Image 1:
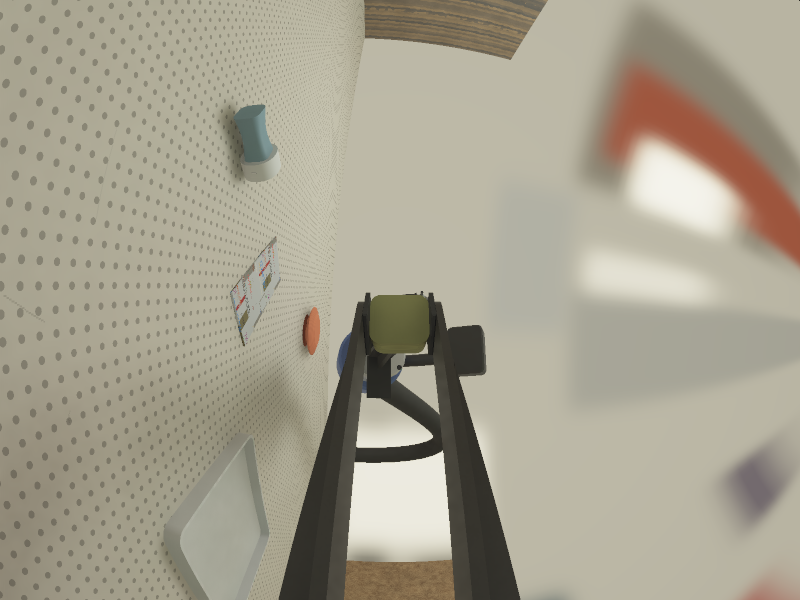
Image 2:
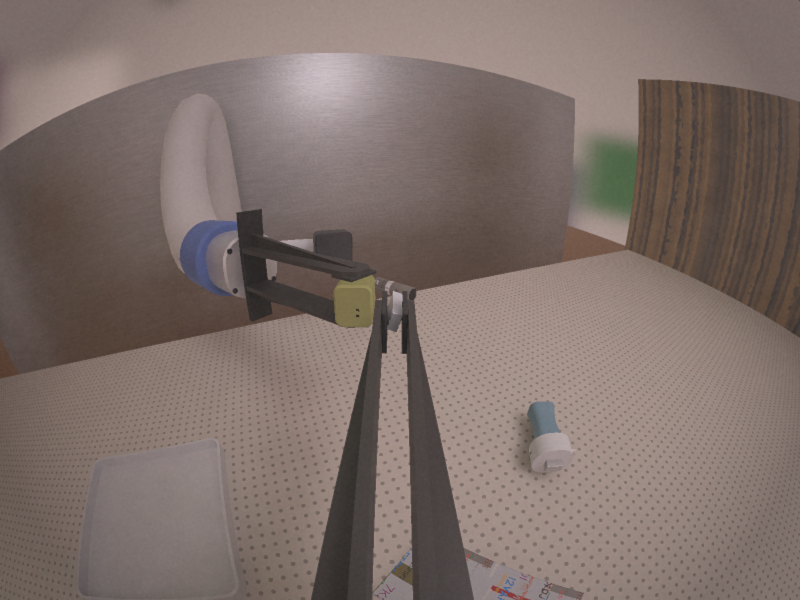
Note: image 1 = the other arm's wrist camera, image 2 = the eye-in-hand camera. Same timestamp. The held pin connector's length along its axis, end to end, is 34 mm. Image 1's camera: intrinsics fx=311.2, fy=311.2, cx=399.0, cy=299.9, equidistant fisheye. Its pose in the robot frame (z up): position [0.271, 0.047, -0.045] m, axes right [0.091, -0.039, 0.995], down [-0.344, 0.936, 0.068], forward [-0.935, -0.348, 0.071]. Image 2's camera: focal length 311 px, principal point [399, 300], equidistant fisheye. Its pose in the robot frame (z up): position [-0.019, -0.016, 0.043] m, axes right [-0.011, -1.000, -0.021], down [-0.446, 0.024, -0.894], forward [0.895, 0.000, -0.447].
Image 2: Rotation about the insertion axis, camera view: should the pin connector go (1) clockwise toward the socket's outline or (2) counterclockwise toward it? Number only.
2
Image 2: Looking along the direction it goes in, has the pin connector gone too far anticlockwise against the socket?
No
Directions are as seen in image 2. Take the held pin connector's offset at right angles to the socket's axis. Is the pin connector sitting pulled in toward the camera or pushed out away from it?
Pulled in toward the camera, 16.4 mm.
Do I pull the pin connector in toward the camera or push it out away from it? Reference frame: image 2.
Push it out away from the camera, 16.4 mm.
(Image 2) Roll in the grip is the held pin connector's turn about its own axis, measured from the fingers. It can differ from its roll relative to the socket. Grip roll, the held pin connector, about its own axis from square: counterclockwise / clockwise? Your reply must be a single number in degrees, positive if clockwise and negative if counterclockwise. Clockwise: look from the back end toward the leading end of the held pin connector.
+19
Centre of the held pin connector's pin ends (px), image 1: [418, 292]
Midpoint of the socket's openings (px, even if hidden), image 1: [392, 327]
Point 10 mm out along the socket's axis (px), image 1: [393, 333]
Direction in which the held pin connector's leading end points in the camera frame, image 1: [0.00, -0.35, -0.94]
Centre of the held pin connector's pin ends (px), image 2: [395, 293]
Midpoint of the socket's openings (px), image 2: [357, 313]
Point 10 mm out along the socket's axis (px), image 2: [355, 321]
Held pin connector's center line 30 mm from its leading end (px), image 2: [394, 318]
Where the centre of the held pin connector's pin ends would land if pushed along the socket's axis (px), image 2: [395, 290]
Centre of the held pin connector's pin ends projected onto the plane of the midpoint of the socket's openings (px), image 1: [419, 289]
